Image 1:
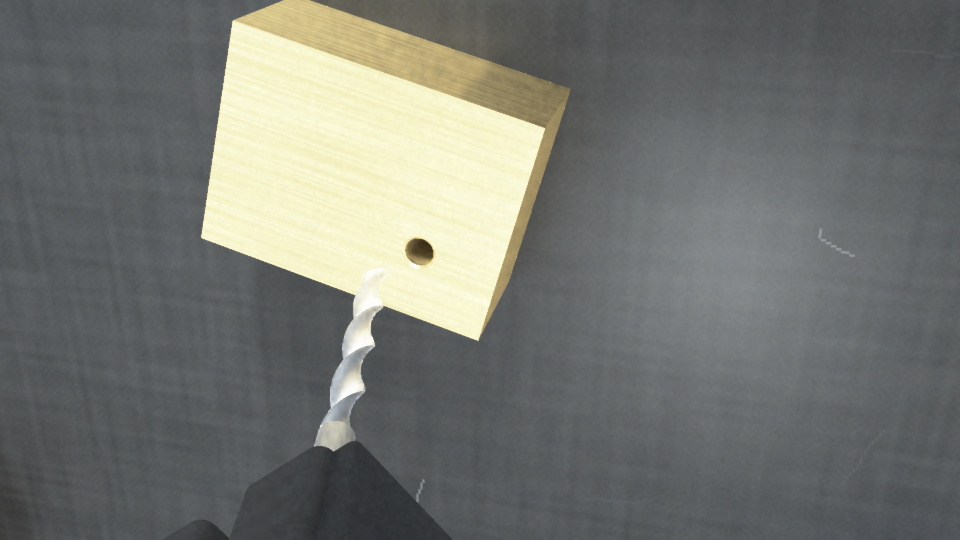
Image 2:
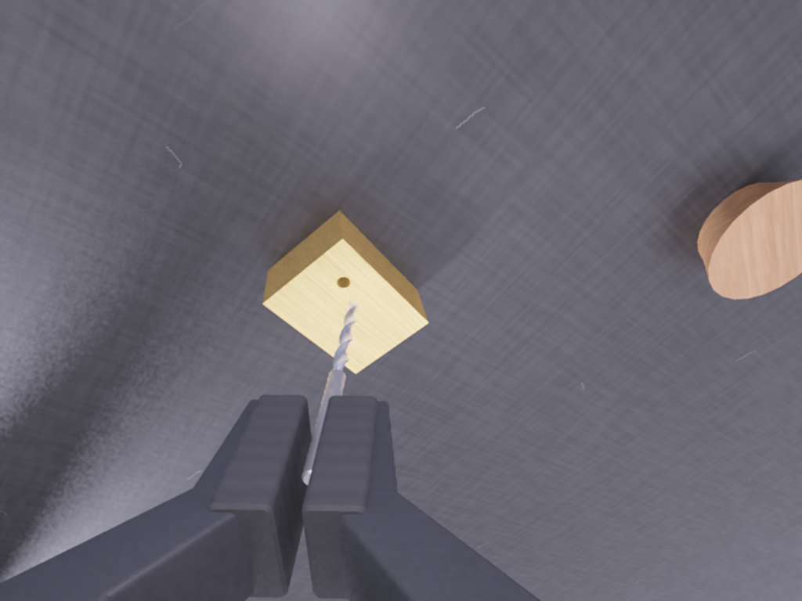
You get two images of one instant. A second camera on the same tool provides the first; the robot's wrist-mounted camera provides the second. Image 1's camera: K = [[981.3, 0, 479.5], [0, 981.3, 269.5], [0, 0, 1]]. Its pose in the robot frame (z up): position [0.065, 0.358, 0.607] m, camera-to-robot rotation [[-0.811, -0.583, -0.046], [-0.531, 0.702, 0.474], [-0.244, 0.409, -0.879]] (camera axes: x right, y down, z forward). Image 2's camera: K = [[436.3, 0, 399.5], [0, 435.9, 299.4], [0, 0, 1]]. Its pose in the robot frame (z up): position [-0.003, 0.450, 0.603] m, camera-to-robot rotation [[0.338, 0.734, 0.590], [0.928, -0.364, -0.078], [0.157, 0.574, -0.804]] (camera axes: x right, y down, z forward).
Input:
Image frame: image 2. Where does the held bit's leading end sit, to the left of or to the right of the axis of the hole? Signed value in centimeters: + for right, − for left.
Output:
0.2
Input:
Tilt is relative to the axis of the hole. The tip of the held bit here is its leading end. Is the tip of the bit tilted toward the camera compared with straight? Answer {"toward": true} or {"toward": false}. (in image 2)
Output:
{"toward": false}
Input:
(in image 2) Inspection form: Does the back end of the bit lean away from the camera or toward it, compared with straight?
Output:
The back end leans 9° toward the camera.
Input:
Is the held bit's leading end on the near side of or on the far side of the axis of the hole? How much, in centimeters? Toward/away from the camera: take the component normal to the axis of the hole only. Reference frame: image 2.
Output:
0.2 cm to the far side
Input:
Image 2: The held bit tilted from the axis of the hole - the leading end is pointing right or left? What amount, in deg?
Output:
10° right
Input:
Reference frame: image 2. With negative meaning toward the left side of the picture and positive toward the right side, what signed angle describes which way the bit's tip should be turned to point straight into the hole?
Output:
-10°
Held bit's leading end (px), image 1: (375, 274)
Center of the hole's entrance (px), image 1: (418, 253)
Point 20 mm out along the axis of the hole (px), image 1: (369, 317)
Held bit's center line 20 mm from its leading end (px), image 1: (356, 353)
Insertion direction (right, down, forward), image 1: [0.24, -0.41, 0.88]
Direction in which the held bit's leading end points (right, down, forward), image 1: [0.01, -0.44, 0.90]
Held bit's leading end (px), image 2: (354, 303)
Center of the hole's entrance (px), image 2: (343, 283)
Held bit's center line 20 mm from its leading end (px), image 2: (346, 338)
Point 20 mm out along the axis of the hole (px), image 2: (347, 322)
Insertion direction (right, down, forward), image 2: [-0.16, -0.57, 0.80]
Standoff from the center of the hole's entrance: 0.8 cm
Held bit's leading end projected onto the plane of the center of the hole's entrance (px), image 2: (352, 288)
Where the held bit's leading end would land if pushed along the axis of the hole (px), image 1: (396, 249)
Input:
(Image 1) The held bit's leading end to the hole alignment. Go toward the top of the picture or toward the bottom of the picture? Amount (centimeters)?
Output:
0.0 cm
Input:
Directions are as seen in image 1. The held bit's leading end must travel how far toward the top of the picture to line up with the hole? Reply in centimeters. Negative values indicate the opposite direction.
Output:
0.0
